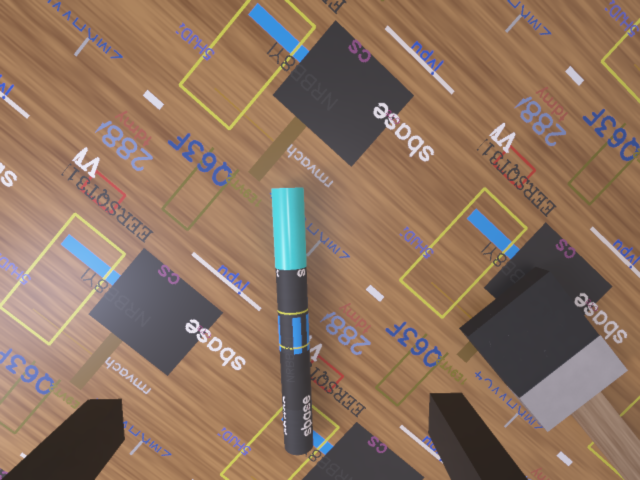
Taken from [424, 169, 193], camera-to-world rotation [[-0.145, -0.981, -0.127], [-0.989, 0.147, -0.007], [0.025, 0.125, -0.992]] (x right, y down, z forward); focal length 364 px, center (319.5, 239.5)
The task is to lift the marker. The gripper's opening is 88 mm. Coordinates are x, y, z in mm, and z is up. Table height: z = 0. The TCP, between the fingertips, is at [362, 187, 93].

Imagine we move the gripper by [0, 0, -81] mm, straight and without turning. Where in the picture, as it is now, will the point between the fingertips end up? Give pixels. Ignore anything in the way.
[292, 319]

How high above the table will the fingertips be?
12 mm

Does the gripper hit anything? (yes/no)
no

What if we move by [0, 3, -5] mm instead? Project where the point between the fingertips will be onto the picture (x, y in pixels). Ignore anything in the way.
[270, 404]

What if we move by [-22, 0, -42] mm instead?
[295, 402]

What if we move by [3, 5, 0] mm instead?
[259, 405]
